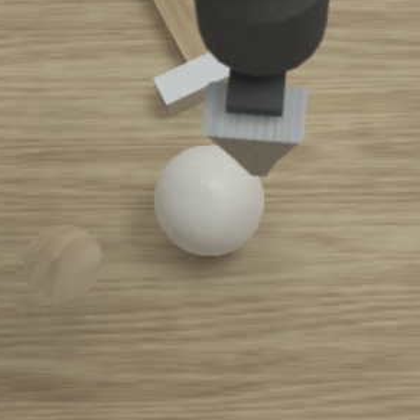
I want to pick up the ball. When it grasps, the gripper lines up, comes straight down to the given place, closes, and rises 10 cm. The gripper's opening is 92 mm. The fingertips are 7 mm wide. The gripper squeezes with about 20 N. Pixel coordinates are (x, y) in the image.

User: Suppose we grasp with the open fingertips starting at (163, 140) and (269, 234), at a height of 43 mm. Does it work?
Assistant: Yes.
